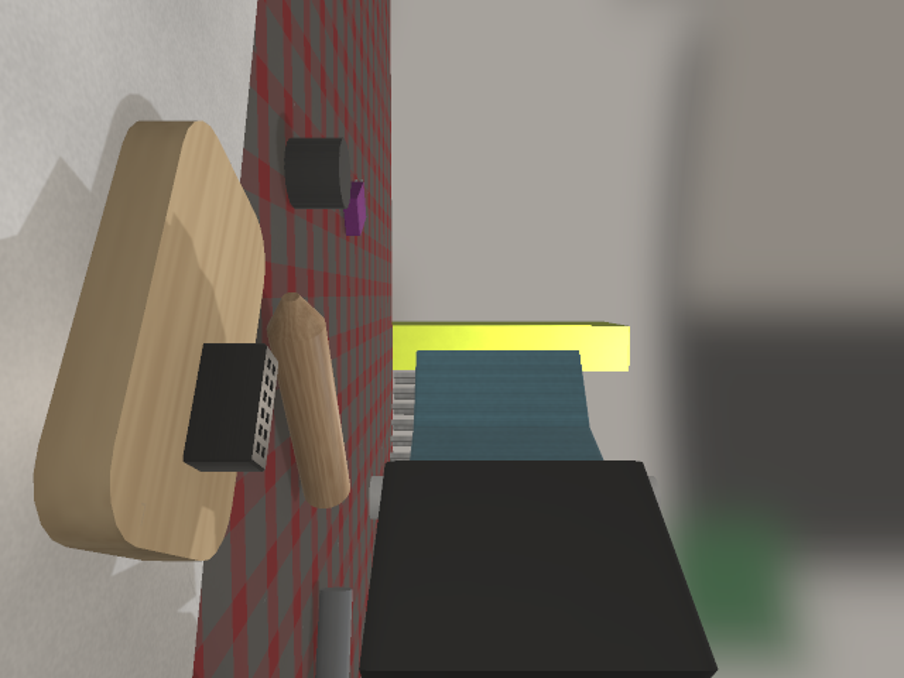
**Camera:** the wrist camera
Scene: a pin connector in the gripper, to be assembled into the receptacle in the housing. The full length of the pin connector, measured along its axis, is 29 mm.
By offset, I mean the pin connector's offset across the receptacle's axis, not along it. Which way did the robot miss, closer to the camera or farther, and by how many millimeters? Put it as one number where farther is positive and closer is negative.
+4.6 mm

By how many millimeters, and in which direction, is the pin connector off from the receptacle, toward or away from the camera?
4.6 mm away from the camera

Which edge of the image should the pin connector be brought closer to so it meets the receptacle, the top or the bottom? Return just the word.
top

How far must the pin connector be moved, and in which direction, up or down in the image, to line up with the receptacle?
1.4 mm up
